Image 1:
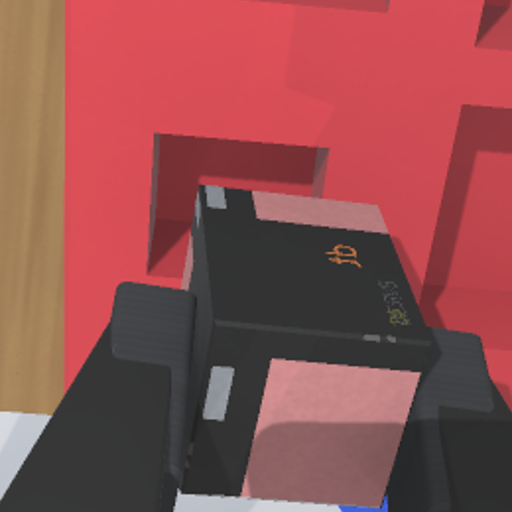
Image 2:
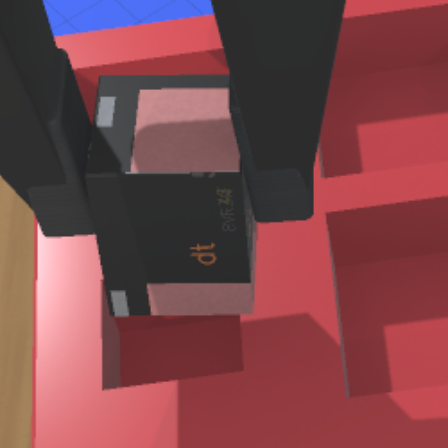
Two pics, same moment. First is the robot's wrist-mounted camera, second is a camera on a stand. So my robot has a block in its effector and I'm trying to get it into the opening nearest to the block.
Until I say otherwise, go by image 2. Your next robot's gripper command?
Tilt the block's rear end 6 degrees left and 3 degrees towards the camera, pivoting on its leading end. Turn it 5 degrees counterclockwise, as seen from its rear end. Shift the block 4.9 mm left. Then guide it straight in.
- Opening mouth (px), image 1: [234, 214]
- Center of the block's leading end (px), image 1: [272, 270]
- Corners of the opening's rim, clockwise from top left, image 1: [153, 132], [329, 148], [308, 289], [146, 275]
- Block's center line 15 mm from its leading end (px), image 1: [287, 343]
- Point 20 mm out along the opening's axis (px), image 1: [229, 308]
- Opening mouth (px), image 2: [170, 324]
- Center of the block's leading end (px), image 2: [186, 265]
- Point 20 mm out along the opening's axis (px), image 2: [145, 242]
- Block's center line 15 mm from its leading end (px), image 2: [176, 192]
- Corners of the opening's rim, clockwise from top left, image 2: [100, 280], [235, 261], [243, 370], [102, 390]
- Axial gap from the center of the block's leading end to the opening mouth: 12.8 mm
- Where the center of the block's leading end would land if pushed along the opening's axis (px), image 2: [200, 317]
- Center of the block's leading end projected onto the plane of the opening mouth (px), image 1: [272, 213]
